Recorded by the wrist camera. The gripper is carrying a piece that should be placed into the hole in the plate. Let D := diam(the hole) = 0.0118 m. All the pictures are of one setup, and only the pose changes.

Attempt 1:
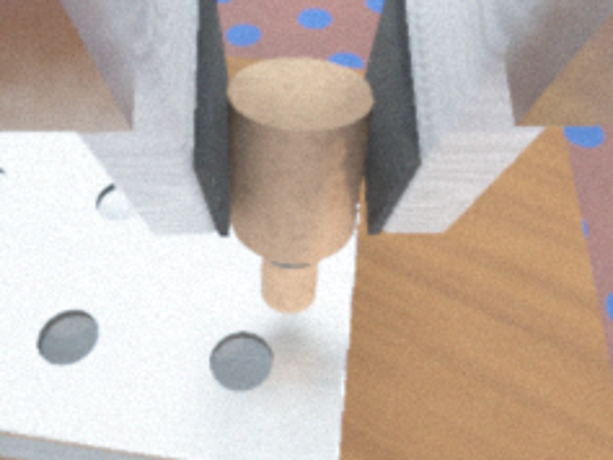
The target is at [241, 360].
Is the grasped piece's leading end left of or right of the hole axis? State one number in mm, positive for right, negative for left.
9
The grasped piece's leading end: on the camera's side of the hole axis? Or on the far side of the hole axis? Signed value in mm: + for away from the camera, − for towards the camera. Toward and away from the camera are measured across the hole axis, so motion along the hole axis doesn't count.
8
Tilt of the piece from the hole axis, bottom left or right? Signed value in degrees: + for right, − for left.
-3
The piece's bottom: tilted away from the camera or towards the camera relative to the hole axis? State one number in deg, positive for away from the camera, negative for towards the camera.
-12
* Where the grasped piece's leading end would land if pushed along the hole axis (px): [288, 317]
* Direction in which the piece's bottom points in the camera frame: [-0.04, 0.79, 0.62]

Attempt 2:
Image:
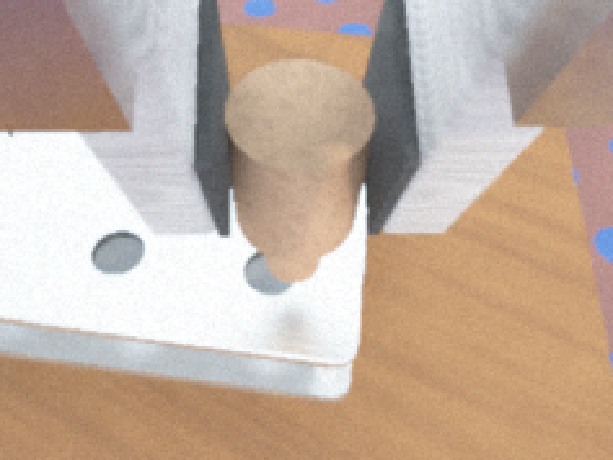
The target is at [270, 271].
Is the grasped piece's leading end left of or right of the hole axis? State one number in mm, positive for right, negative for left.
5
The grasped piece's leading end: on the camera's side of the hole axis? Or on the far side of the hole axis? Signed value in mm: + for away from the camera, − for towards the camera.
-5
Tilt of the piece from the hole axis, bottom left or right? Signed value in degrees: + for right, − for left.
0
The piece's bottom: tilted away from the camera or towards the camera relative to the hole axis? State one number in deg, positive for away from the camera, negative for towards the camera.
4
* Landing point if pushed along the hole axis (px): [292, 290]
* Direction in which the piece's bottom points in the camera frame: [-0.01, 0.58, 0.81]

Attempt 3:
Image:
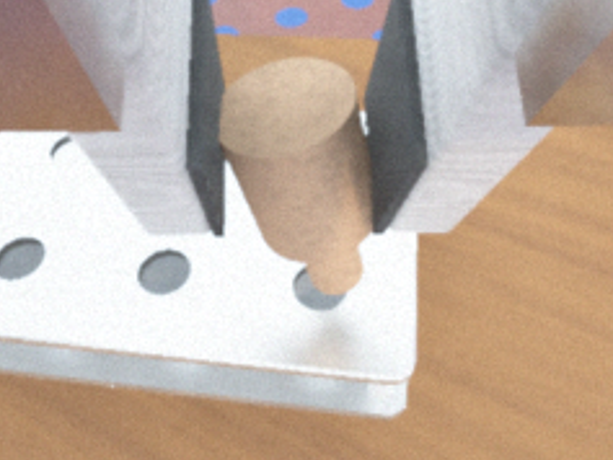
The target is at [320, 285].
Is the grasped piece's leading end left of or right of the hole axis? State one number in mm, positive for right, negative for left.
3
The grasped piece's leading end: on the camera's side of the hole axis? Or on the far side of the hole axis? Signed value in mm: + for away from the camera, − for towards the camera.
-4
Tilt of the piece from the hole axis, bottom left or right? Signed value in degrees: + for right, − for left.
11
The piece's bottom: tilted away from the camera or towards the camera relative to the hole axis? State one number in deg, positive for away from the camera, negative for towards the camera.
-2
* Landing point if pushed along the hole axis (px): [337, 303]
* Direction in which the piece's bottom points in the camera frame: [0.25, 0.66, 0.71]
